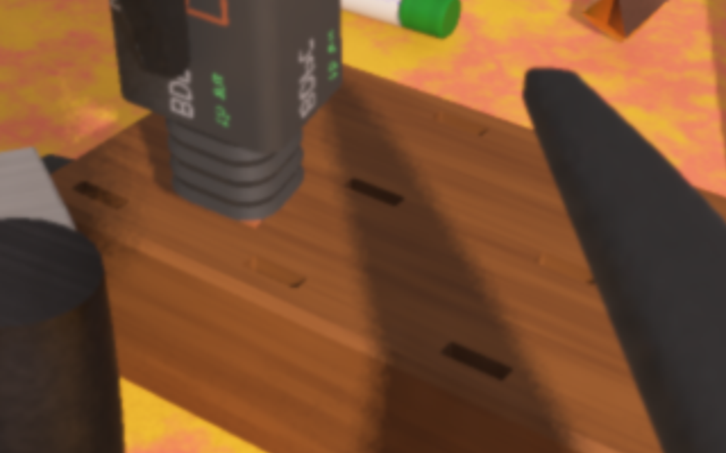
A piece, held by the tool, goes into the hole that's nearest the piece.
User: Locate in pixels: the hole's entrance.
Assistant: [274, 271]
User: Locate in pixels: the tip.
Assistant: [240, 215]
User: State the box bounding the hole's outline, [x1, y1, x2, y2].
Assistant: [240, 254, 308, 289]
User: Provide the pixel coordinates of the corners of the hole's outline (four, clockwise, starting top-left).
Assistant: [240, 264], [253, 254], [308, 278], [295, 289]
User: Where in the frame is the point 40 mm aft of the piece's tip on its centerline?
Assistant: [226, 9]
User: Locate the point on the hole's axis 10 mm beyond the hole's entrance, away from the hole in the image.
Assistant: [276, 219]
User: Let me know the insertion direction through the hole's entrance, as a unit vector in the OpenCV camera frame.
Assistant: [-0.01, 0.88, 0.48]
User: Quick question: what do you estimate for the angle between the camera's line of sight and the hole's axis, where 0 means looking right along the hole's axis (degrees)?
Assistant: 54.5°
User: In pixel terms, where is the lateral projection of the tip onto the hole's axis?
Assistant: [276, 210]
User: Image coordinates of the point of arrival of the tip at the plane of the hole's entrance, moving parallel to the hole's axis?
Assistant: [239, 276]
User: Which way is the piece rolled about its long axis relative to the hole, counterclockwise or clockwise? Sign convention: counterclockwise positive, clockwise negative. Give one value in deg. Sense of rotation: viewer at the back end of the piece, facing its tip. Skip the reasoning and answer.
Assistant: 3.2
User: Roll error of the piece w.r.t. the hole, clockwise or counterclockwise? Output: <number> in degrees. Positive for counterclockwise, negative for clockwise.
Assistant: 3.2
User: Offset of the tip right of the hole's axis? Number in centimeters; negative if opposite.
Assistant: -0.6
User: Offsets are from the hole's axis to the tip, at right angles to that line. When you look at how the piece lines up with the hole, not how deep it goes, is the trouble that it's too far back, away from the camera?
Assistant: No
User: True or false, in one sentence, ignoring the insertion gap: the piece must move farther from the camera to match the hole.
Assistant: True, it must move farther from the camera.
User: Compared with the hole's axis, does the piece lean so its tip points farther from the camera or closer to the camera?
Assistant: farther
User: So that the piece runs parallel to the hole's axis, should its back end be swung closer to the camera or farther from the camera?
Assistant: farther
